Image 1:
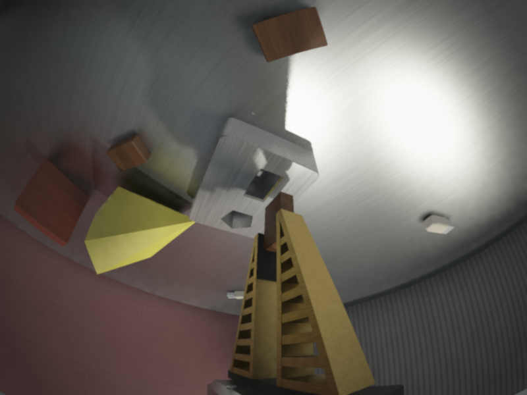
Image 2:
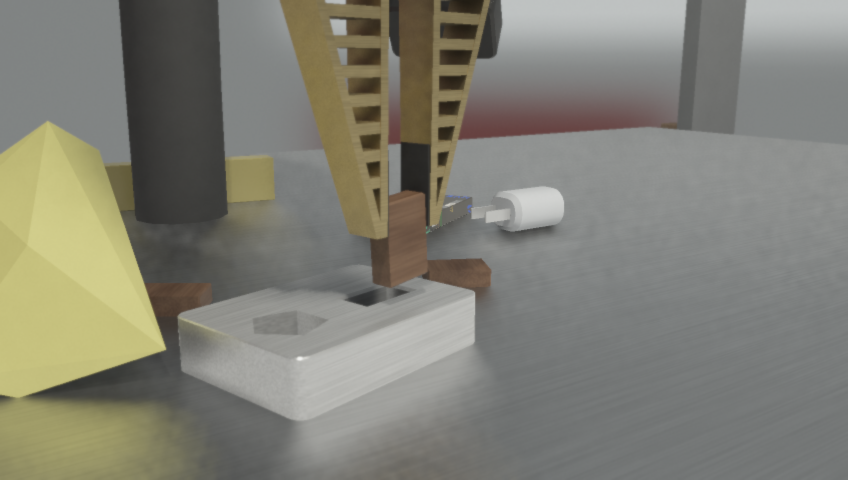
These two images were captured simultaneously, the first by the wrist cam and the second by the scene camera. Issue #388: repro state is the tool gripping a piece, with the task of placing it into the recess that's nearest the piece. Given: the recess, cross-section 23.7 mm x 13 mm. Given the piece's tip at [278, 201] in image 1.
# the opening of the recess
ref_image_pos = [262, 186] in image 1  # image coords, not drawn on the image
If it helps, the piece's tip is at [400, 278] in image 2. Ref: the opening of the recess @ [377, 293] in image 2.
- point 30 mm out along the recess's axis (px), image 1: [261, 229]
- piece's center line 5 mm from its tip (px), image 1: [278, 208]
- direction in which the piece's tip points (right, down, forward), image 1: [0.03, -0.80, 0.59]
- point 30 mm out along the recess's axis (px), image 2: [376, 209]
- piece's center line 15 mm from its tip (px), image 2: [398, 236]
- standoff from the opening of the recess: 7 mm
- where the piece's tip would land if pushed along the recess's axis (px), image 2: [400, 299]
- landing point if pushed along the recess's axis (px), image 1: [278, 191]
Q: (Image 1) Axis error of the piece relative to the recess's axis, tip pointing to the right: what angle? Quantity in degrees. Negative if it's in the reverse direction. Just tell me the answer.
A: 1.5
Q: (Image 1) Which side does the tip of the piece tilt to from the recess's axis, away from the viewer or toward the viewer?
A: toward
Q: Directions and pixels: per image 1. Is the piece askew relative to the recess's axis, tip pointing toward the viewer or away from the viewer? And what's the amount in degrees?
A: 4.0° toward
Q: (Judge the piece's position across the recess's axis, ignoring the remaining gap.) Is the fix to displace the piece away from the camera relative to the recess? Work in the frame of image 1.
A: No
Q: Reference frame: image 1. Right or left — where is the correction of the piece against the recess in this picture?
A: Left
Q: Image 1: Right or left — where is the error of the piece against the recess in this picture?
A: Right
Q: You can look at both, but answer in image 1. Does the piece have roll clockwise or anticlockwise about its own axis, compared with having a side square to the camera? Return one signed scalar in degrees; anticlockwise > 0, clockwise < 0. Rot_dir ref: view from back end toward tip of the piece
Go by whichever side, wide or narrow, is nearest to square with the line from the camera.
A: -30.0
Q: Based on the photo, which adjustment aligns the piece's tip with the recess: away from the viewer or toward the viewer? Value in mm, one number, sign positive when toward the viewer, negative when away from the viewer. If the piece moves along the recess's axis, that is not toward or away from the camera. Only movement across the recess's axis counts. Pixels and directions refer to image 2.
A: -7
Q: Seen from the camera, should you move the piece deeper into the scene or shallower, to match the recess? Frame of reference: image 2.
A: Deeper
